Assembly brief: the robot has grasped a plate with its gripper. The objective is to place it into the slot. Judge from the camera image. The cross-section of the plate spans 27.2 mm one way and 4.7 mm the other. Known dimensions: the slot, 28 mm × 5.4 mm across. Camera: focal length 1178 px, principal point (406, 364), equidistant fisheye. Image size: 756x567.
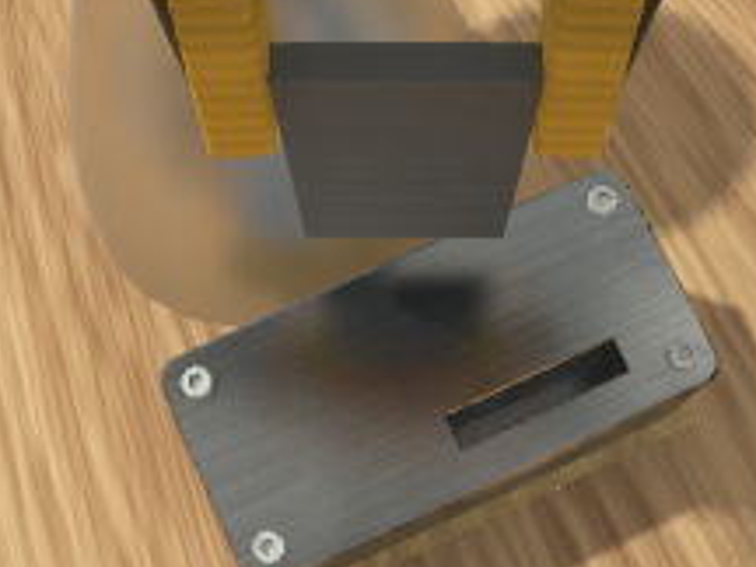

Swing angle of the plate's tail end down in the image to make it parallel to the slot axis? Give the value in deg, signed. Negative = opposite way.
0
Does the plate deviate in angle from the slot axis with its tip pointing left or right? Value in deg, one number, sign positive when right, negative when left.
0
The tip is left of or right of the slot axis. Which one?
left
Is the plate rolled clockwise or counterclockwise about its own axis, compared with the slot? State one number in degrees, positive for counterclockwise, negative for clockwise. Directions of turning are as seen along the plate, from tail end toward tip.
-25
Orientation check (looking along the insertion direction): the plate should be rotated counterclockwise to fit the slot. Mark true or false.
True
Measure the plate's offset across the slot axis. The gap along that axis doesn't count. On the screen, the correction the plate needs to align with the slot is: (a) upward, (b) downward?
(b) downward
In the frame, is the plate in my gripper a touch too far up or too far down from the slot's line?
up
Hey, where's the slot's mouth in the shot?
(539, 392)
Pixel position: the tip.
(404, 222)
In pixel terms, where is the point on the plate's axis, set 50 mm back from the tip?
(406, 61)
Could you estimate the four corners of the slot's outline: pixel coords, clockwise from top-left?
(446, 415), (614, 337), (630, 369), (462, 448)
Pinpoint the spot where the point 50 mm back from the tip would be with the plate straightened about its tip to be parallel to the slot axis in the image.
(404, 58)
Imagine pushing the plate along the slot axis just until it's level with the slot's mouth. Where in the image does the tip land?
(404, 255)
